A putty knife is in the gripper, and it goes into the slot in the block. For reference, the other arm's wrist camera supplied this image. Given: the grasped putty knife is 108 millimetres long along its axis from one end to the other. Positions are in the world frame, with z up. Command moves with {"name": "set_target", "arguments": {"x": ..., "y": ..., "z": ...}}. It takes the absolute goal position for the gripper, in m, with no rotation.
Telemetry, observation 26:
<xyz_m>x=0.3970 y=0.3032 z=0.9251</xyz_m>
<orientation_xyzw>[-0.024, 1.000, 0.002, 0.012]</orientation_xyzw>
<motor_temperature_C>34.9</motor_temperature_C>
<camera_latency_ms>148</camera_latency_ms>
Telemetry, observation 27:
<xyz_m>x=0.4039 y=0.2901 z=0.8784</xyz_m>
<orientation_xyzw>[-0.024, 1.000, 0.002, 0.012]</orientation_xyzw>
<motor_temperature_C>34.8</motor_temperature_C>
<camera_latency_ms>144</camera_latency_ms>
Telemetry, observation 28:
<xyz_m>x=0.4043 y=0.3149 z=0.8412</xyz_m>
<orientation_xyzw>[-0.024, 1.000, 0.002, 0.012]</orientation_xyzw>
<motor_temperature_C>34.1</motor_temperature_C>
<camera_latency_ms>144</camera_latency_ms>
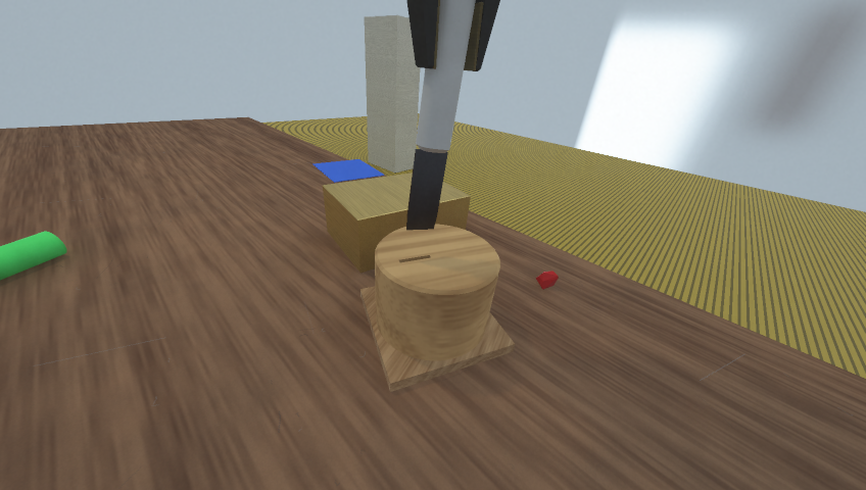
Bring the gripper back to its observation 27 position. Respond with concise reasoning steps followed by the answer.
Now at x=0.4043 y=0.3149 z=0.8412
Move by x=-0.0004 y=-0.0248 z=0.0372
x: 0.4043 - 0.0004 = 0.4039
y: 0.3149 - 0.0248 = 0.2901
z: 0.8412 + 0.0372 = 0.8784
Final answer: {"name": "set_target", "arguments": {"x": 0.4039, "y": 0.2901, "z": 0.8784}}
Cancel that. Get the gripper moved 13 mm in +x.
{"name": "set_target", "arguments": {"x": 0.4173, "y": 0.3149, "z": 0.8412}}
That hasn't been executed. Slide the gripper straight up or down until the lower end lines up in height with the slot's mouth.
{"name": "set_target", "arguments": {"x": 0.4043, "y": 0.3149, "z": 0.8239}}
